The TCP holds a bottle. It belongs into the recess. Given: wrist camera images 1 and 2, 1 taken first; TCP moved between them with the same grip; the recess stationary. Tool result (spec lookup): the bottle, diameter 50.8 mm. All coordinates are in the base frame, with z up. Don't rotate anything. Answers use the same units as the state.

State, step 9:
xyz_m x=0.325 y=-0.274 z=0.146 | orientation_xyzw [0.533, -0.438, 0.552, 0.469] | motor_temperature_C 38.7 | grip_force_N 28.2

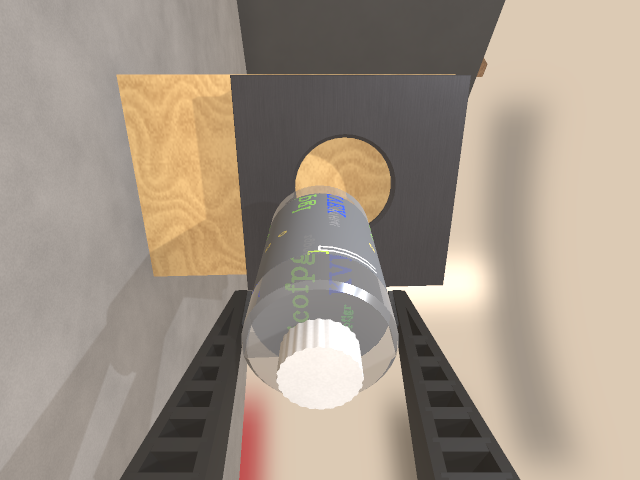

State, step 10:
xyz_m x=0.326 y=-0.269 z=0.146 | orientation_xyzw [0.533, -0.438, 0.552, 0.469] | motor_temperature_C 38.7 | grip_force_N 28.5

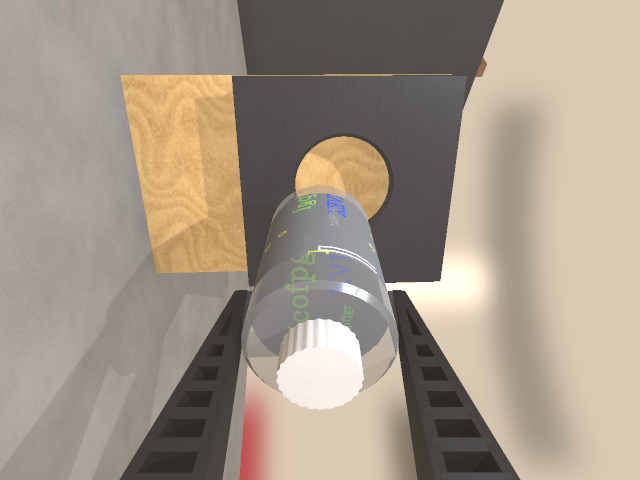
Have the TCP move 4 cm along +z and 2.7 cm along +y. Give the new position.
x=0.326 y=-0.242 z=0.186

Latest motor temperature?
38.7 C

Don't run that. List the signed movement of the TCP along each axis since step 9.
x=0.001 y=0.005 z=0.000
